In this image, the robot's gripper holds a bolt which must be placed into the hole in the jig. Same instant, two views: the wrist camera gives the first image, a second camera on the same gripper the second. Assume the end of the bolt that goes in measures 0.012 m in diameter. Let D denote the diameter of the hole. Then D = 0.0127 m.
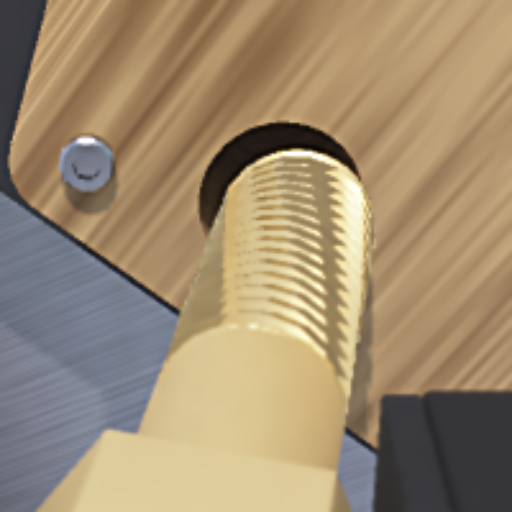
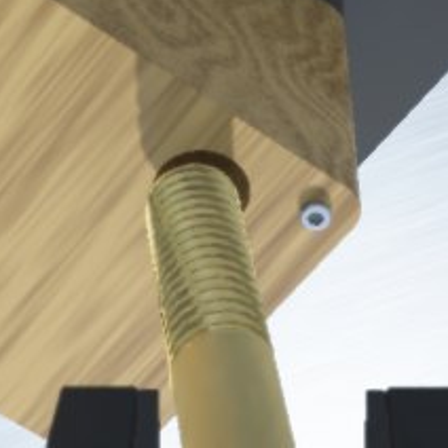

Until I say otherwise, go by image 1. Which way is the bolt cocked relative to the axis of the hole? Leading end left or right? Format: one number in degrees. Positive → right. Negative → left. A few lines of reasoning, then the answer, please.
Leading end at (298, 223)
30 mm back along its center line: (250, 406)
If it were straight, that would be at (328, 408)
The difference has a component of 77.2 px left
At about 16.6 px/mm, that's 77.2 / 16.6 = 4.7 mm
Its tail end leans asin(4.7 / 30) = 9° that way, so its leading end points right
=> 9
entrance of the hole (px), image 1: (280, 203)
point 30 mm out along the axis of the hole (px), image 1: (305, 380)
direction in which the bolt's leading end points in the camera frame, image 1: [0.16, -0.55, 0.82]
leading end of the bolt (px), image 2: (191, 200)
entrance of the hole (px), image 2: (201, 191)
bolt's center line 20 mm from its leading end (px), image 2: (211, 305)
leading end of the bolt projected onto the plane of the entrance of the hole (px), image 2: (191, 188)
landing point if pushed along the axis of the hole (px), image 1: (296, 210)
